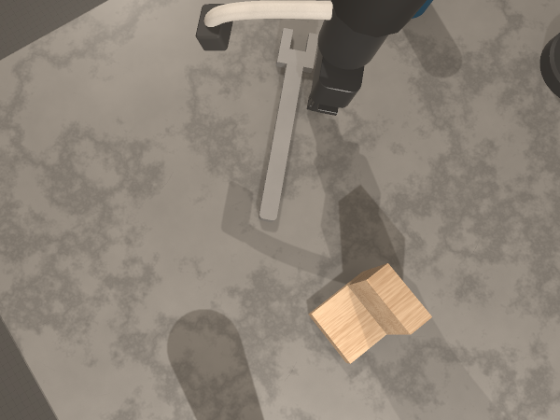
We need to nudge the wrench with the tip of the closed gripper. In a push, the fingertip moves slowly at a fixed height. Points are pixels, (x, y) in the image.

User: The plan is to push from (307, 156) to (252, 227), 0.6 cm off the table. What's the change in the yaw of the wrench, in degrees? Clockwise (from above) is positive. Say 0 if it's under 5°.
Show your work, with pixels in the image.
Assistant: In the image, it goes mostly down.
The center of mass is at (285, 115).
The push's line passes right of the center of mass.
Pushing down, right of the center of mass, turns it clockwise.
Answer: 8
